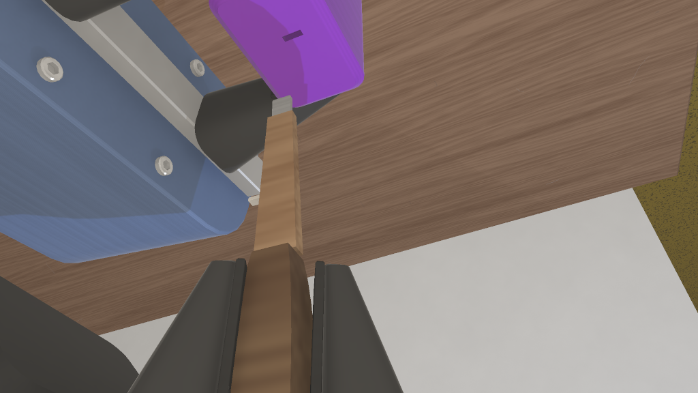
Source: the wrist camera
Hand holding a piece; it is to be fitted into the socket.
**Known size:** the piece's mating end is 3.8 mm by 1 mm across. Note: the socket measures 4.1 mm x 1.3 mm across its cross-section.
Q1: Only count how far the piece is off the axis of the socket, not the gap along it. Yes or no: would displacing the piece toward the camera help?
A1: Yes

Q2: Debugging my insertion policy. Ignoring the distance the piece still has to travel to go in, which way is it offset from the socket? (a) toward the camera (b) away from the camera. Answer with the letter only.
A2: b

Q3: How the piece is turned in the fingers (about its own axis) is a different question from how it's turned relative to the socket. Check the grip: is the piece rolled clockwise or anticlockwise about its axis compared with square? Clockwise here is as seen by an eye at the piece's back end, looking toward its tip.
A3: anticlockwise

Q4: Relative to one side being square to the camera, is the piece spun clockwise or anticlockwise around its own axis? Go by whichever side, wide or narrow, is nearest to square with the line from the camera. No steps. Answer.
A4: anticlockwise

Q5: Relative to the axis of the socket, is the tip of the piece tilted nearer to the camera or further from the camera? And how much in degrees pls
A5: 2 deg further

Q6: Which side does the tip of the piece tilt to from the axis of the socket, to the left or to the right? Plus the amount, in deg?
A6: 3 deg left

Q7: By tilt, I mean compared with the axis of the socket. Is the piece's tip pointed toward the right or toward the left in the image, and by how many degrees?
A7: Toward the left, 3°

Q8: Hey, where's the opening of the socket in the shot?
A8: (292, 35)

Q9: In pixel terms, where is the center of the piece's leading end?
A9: (282, 99)

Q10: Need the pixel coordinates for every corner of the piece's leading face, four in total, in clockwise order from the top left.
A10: (272, 100), (290, 94), (292, 98), (274, 103)

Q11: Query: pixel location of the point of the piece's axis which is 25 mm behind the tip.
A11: (279, 201)

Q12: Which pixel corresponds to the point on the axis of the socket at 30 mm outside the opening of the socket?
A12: (281, 151)

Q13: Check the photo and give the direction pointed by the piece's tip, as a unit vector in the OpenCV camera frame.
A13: [-0.07, -0.79, 0.61]

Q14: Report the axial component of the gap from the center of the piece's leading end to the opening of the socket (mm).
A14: 9.8

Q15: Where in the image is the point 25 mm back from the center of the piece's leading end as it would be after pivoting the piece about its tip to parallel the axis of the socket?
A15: (271, 203)

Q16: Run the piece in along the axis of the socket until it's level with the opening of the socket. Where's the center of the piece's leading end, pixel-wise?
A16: (285, 66)
